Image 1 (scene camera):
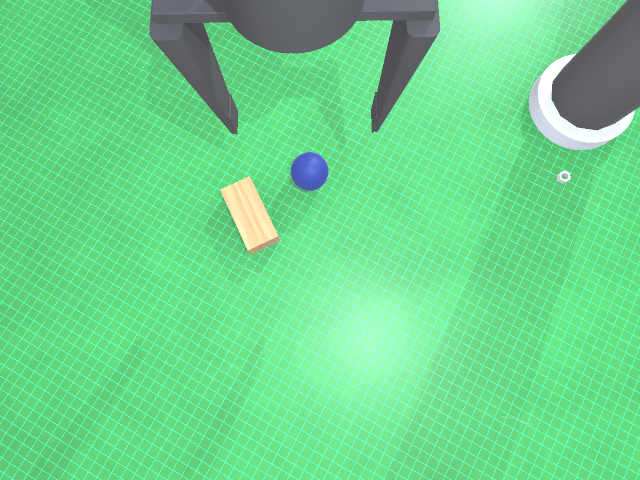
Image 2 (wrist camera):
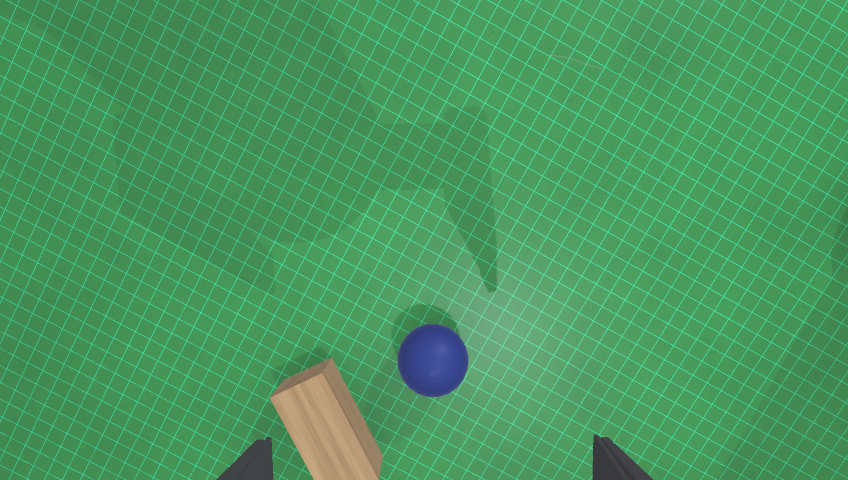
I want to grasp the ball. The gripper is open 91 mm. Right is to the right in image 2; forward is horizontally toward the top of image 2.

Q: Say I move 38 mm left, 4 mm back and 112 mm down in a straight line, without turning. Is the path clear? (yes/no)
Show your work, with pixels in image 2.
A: Path of the gripper's tip: [432, 463] to [359, 345]
Height above the table: 105 mm to -7 mm
After 89 mm, a finger hits the ball at [467, 358].
Answer: no
